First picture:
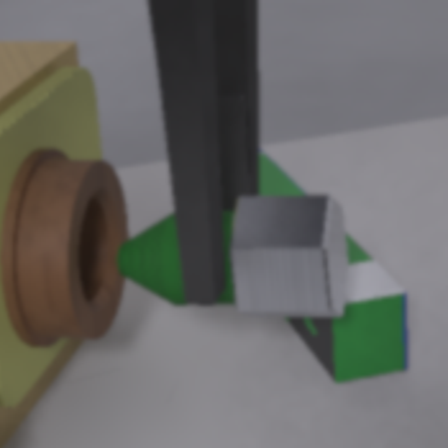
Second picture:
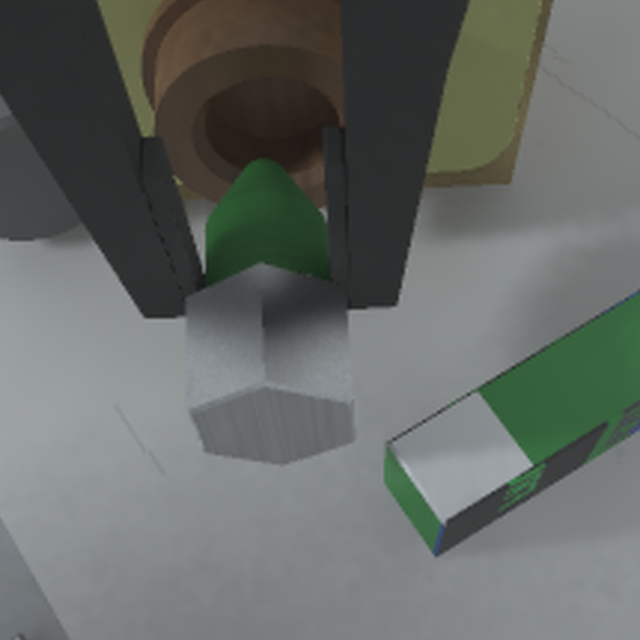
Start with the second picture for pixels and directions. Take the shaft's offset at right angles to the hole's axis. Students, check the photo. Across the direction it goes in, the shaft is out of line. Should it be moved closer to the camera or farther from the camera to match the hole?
Closer
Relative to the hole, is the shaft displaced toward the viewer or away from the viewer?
Away from the viewer
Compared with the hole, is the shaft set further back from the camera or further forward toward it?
Further back
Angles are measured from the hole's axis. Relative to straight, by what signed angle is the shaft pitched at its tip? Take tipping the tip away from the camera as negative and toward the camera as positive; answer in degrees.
-2.9°
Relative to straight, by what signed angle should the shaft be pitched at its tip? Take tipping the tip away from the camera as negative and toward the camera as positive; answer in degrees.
+2.9°
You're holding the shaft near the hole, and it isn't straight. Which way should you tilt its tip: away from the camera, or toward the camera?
toward
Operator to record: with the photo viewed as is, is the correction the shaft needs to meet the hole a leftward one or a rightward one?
Rightward
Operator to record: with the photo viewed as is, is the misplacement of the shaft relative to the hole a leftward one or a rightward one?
Leftward
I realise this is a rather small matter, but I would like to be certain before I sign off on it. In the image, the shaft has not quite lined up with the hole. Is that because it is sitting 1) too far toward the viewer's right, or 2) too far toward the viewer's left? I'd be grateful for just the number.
2
